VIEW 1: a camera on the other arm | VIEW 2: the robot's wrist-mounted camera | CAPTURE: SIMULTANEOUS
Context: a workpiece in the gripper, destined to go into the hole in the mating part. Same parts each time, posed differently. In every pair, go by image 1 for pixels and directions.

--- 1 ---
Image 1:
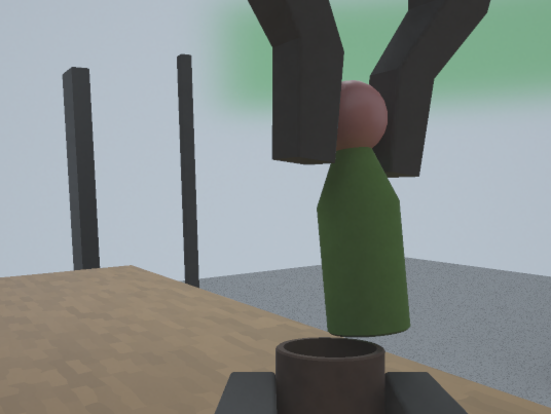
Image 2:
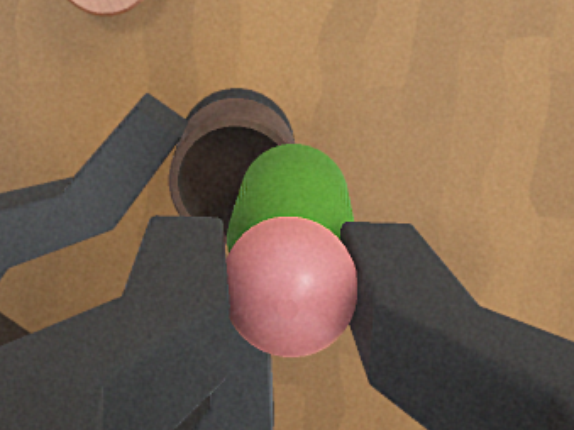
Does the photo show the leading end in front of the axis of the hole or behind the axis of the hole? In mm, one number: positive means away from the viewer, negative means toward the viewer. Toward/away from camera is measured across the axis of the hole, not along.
5.8
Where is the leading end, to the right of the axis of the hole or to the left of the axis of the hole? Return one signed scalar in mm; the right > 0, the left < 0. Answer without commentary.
8.3
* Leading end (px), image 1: (368, 330)

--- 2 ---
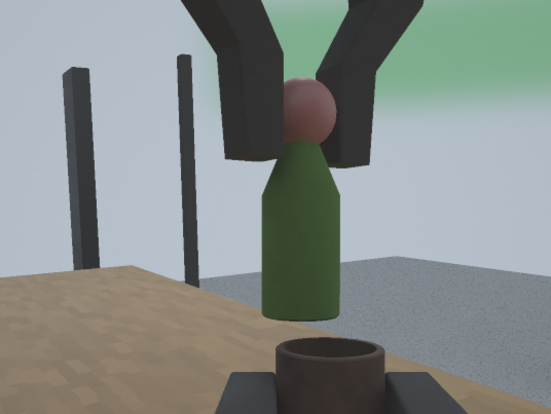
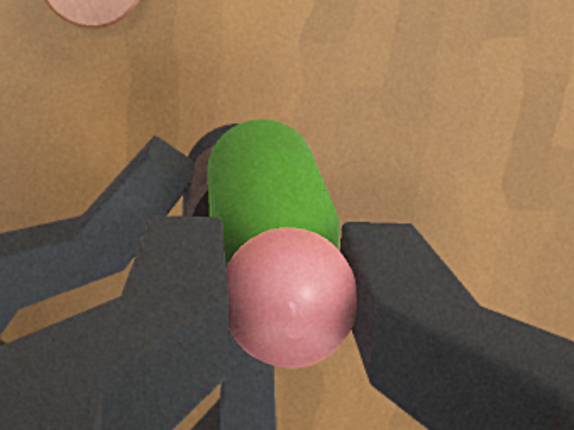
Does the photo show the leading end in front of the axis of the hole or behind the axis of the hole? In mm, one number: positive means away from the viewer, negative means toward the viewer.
10.8
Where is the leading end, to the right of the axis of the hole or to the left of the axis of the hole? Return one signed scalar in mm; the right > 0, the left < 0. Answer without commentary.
-6.5
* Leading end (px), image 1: (300, 315)

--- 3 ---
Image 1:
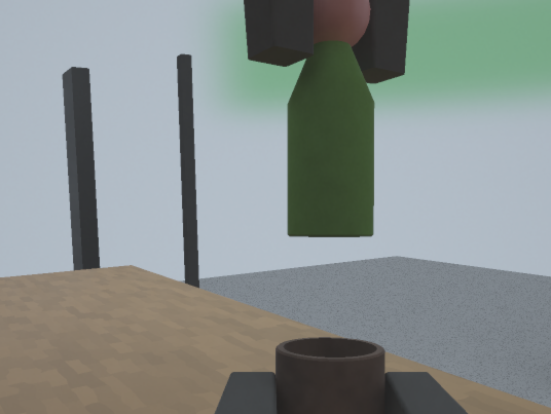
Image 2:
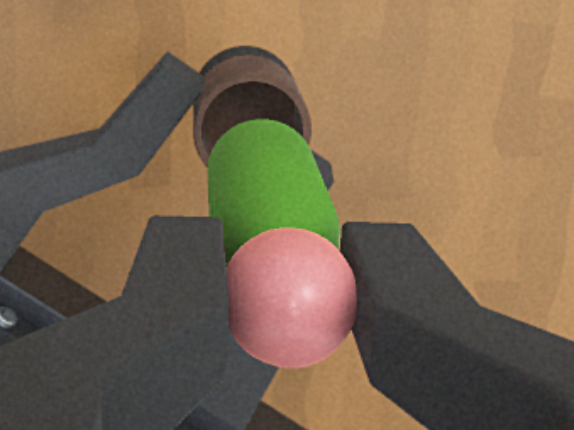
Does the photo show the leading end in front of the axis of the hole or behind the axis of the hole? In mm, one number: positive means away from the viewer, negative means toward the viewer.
0.0
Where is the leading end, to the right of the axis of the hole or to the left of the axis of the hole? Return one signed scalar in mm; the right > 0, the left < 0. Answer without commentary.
0.0
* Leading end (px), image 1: (330, 236)

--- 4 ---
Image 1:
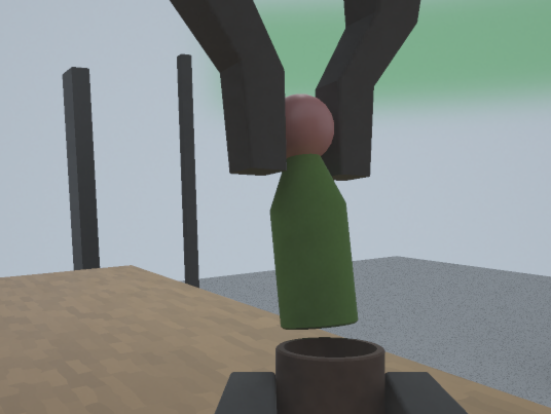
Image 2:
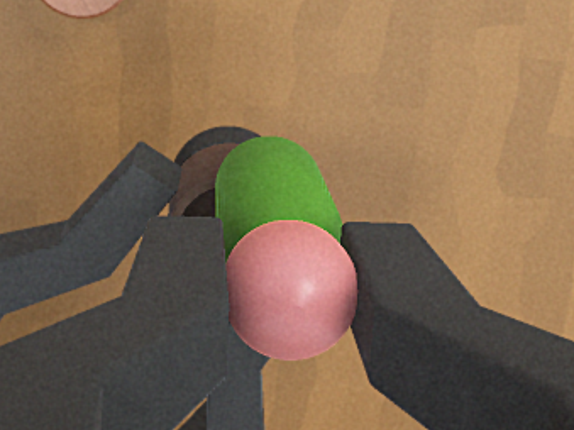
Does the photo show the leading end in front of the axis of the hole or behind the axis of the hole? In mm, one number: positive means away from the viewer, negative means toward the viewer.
11.7
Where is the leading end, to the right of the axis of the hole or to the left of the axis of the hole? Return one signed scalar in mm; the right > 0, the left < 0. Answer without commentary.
-2.3
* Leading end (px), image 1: (319, 325)
